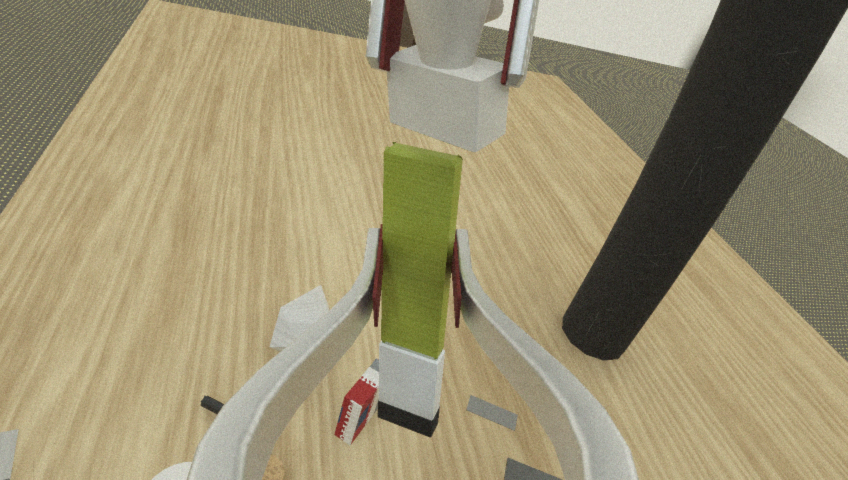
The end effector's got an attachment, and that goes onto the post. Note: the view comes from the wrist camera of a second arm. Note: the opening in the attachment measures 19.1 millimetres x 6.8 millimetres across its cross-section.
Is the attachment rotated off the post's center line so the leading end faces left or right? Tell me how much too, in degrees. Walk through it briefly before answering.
Leading end at [446, 128]
20 mm back along its center line: [446, 32]
If it were straight, that would be at [454, 30]
The difference has a component of 7.3 px left
At about 5.12 px/mm, that's 7.3 / 5.12 = 1.4 mm
Its tail end leans asin(1.4 / 20) = 4° that way, so its leading end points right
So: Right, 4°

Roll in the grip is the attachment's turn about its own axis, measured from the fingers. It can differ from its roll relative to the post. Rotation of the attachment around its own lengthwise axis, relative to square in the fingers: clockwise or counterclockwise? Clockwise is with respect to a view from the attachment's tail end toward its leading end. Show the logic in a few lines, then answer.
Across its leading end, its midline runs from [405, 114] to [491, 143]
Square in the fingers, that would run from [394, 123] to [500, 133]
So it's rolled about 25° clockwise
So: Clockwise

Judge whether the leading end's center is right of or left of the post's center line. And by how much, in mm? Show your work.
Leading end at [446, 128], post at [423, 151]
Gap along the axis ≈ 7.2 mm
Pushed straight on, it lands at [443, 158]
Its miss has a component of 20.8 px right
Scale that way ≈ 4.39 px/mm
Offset = 20.8 / 4.39 = 4.7 mm
So: Right, 4.7 mm

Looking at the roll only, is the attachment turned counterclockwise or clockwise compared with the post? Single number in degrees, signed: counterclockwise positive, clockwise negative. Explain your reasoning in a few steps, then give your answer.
Across its leading end, its midline runs from [405, 114] to [491, 143]
Matched to the post, that would run from [396, 120] to [499, 136]
So it's rolled about 18° clockwise
So: -18

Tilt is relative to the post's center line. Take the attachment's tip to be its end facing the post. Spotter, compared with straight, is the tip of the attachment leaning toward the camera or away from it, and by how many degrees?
Away from the camera, 5°

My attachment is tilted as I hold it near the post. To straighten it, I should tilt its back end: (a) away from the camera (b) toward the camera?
a

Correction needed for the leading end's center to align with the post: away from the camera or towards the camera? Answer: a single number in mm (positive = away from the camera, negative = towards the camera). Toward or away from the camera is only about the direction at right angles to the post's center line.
3.7

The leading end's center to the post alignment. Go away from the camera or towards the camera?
Away

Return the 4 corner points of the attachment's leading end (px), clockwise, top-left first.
[388, 122], [421, 106], [507, 134], [475, 154]

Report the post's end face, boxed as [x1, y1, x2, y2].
[384, 140, 462, 162]

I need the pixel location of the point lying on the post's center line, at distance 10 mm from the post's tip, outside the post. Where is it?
[425, 108]

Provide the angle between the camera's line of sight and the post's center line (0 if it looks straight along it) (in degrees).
68°

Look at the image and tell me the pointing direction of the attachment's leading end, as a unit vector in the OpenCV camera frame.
[0.02, 0.80, 0.60]
